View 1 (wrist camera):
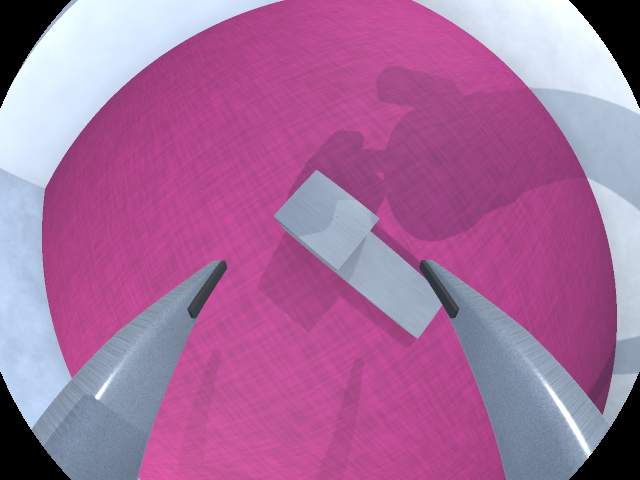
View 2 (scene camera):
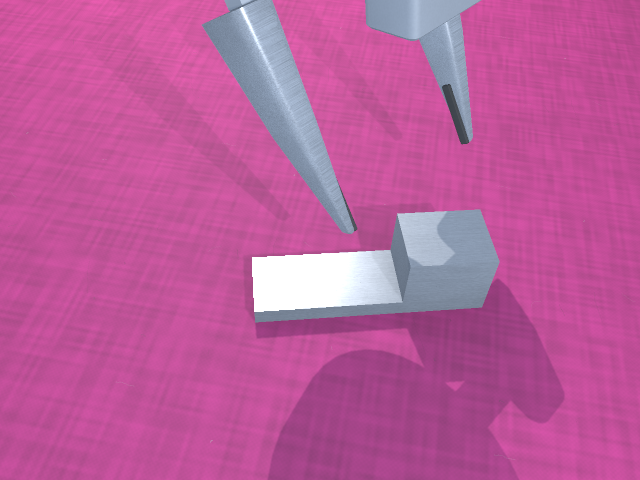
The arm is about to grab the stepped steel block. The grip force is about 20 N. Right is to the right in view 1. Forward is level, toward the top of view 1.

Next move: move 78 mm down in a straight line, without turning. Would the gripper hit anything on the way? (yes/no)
yes
